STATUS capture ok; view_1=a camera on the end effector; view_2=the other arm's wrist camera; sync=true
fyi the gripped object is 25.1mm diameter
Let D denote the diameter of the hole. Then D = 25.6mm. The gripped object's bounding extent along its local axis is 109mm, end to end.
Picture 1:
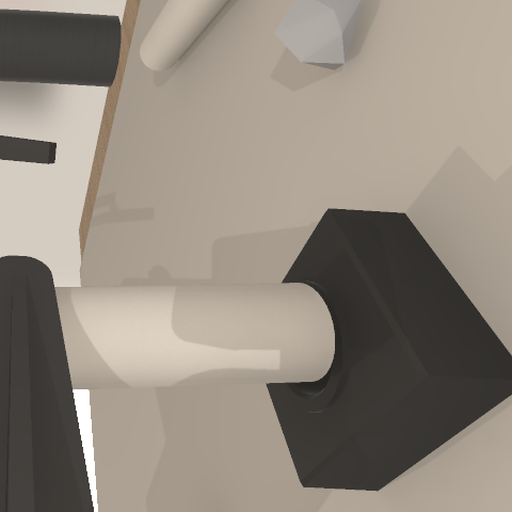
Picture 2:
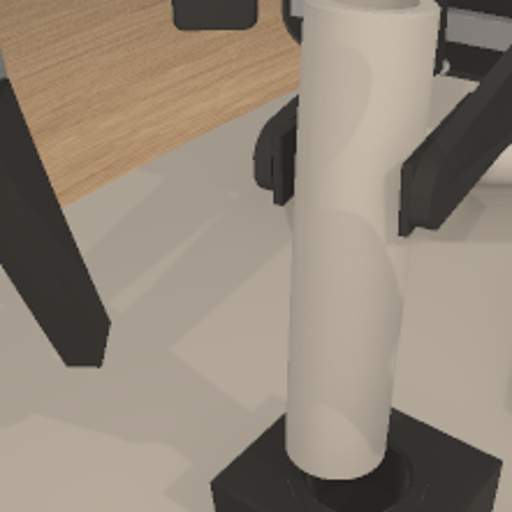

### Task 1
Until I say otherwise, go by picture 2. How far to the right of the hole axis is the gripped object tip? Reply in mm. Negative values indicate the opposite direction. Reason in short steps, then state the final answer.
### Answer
Tip at [335, 444], hole at [358, 472]
Gap along the axis ≈ 4.0 mm
Pushed straight in, it lands at [335, 455]
Its miss has a component of 22.9 px to the left
Scale that way ≈ 3.98 px/mm
Offset = 22.9 / 3.98 = 5.8 mm
Answer: -5.8
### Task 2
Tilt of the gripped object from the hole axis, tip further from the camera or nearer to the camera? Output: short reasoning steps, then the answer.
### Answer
Tip at [335, 444]
50 mm back along its center line: [349, 272]
If it were straight, that would be at [335, 281]
The difference has a component of 10.0 px further from the camera
At about 2.73 px/mm, that's 10.0 / 2.73 = 3.7 mm
Its back end leans asin(3.7 / 50) = 4° that way, so its tip points nearer to the camera
Answer: nearer
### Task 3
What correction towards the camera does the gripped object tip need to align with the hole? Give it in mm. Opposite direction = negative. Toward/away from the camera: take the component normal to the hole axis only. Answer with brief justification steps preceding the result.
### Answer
Picture 2: tip at [335, 444], hole at [358, 472]
Picture 1: tip at [302, 331], hole at [301, 345]
Let g be the gap along the axis, d the offset away from picture 2's camera, and s the offset to the right in picture 2
s ≈ -5.7 mm
In picture 2 it looks 6.9 mm out along the axis: 0.66 g + 0.75 d + 0.02 s = 6.9
In picture 1 it looks -0.2 mm out along the axis: 0.87 g - 0.47 d + 0.17 s = -0.2
Solving: g = 4.0 mm, d = 5.8 mm
Answer: 5.8
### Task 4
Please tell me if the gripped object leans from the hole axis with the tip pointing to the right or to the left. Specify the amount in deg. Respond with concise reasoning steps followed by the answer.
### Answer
Tip at [335, 444]
50 mm back along its center line: [349, 272]
If it were straight, that would be at [335, 281]
The difference has a component of 13.8 px to the right
At about 4.71 px/mm, that's 13.8 / 4.71 = 2.9 mm
Its back end leans asin(2.9 / 50) = 3° that way, so its tip points to the left
Answer: left, 3°
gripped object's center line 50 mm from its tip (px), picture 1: [112, 336]
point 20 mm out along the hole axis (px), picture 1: [228, 340]
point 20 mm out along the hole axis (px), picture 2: [359, 416]
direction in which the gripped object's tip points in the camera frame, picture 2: [-0.08, 0.80, 0.60]
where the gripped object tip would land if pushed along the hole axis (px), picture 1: [317, 332]
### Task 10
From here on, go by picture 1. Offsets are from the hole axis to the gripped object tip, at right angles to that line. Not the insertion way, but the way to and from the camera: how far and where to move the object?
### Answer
7.4 mm farther from the camera
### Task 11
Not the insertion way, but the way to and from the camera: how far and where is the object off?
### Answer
7.4 mm too close to the camera
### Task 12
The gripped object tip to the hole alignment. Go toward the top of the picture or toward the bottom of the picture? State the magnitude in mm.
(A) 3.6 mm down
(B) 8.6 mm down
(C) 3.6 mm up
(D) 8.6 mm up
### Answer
A
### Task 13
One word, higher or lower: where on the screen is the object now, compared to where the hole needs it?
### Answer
higher
